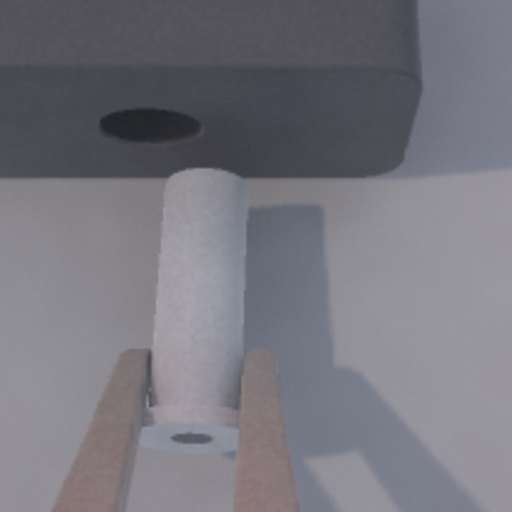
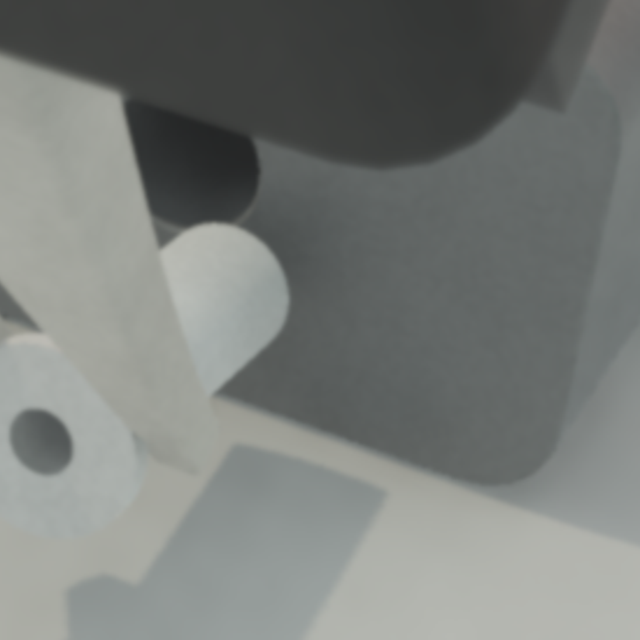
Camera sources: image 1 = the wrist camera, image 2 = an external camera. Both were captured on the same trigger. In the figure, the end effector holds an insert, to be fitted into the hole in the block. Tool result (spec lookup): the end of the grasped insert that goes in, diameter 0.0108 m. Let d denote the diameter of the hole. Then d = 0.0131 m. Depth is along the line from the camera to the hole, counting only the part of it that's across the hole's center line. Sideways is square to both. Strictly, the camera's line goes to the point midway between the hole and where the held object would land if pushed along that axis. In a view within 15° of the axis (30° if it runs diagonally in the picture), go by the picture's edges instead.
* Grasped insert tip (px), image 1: [206, 186]
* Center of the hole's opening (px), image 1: [150, 128]
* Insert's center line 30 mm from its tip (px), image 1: [193, 423]
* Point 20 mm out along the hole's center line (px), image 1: [141, 285]
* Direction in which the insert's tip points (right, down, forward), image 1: [0.01, -0.82, 0.57]
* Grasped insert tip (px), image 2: [224, 289]
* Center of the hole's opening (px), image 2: [182, 159]
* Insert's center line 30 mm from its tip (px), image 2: [52, 432]
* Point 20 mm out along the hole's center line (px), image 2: [70, 269]
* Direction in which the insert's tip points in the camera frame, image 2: [0.50, -0.27, 0.82]
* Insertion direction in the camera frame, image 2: [0.50, -0.38, 0.78]
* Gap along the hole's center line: 5 mm
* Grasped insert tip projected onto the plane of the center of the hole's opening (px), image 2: [252, 258]
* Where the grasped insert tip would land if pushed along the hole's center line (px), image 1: [208, 146]
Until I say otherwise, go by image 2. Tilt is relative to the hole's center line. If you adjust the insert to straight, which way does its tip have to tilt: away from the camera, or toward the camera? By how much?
Toward the camera, 6 degrees
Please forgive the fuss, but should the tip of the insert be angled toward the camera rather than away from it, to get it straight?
Yes
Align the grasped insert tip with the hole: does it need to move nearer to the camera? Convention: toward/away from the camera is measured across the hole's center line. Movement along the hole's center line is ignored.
Yes
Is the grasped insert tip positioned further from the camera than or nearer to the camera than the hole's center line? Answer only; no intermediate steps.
Further
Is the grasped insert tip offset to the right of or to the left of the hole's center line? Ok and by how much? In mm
Right, 9 mm
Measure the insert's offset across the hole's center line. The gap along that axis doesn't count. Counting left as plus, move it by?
9 mm
